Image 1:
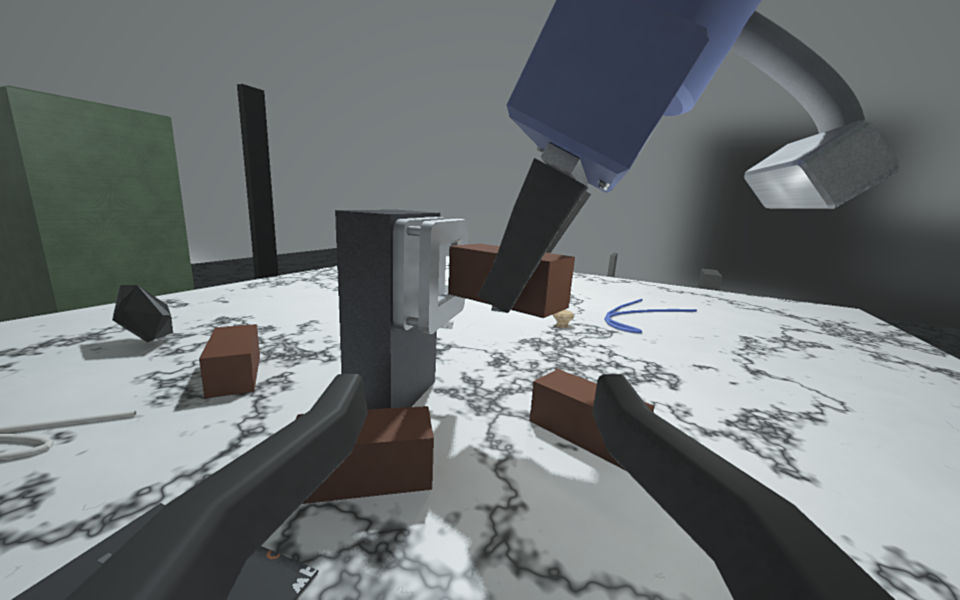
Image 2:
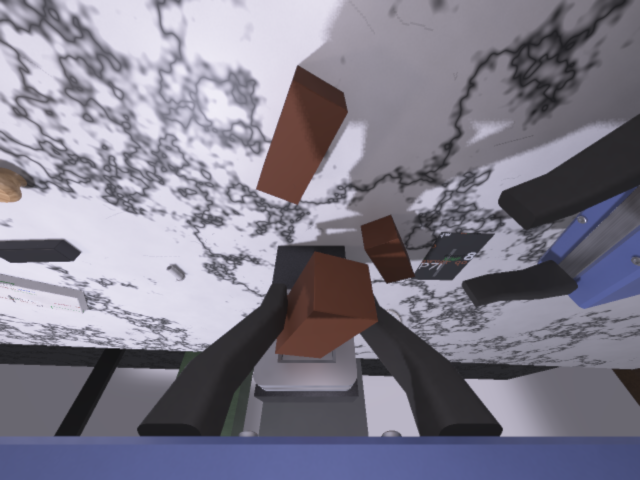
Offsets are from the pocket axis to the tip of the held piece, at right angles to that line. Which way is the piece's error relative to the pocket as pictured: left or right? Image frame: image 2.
Left

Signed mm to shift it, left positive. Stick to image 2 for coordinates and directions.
-5.1 mm

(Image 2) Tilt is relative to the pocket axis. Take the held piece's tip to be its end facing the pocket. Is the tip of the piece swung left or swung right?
It's swung left.

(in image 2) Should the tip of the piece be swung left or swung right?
It should be swung right.

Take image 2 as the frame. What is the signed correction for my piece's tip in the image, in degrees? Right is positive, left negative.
21°

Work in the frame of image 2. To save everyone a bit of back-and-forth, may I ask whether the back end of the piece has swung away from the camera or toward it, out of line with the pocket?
Toward
